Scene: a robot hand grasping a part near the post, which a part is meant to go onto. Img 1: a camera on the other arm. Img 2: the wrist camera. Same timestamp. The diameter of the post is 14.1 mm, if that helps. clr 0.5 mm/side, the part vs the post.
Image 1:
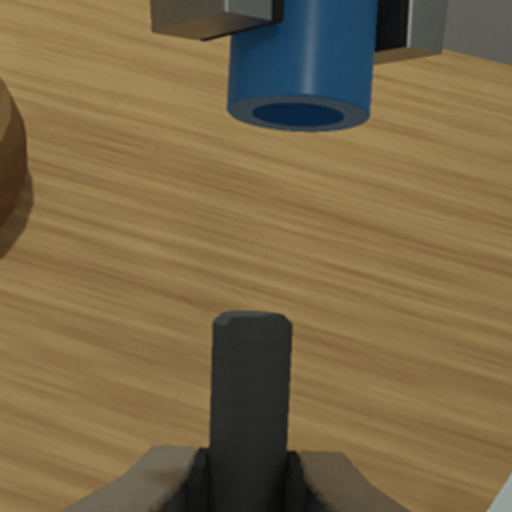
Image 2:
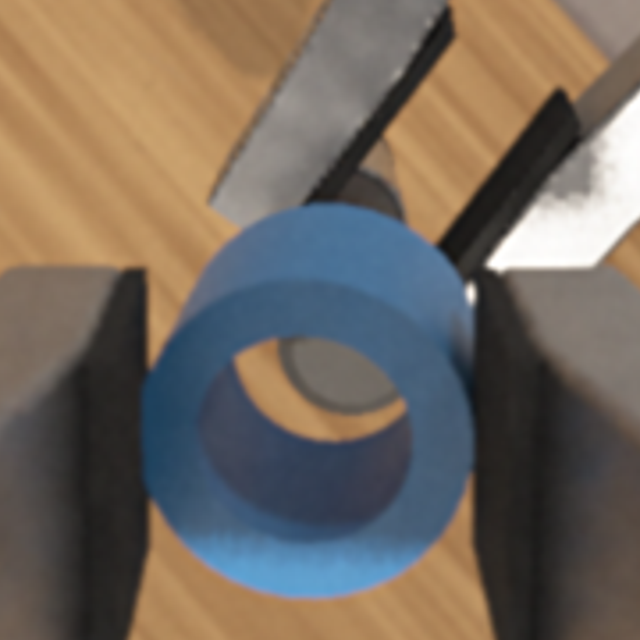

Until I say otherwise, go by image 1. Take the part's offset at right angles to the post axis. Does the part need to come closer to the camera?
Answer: No.
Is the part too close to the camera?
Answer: Yes.
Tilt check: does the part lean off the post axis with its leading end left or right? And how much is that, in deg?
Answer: 1° left
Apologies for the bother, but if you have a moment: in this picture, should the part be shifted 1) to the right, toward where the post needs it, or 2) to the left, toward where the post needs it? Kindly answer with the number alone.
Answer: 2
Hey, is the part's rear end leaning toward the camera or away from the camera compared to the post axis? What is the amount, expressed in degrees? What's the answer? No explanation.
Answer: 8° away
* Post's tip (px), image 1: x=253, y=314
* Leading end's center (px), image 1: x=298, y=115
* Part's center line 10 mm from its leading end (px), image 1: x=301, y=52
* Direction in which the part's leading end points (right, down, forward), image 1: [-0.06, 1.00, 0.05]
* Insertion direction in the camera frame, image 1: [-0.04, 0.98, 0.20]
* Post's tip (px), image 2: x=352, y=345
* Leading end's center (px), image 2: x=330, y=348
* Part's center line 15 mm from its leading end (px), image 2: x=311, y=415
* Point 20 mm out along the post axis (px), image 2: x=357, y=397
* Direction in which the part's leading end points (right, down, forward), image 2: [0.10, -0.22, 0.97]
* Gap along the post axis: 33.2 mm
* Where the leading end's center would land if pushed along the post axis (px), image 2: x=327, y=270
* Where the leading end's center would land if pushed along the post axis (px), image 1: x=288, y=318
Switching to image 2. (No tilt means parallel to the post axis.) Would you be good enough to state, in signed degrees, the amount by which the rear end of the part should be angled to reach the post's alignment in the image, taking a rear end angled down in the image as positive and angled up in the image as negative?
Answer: -6°
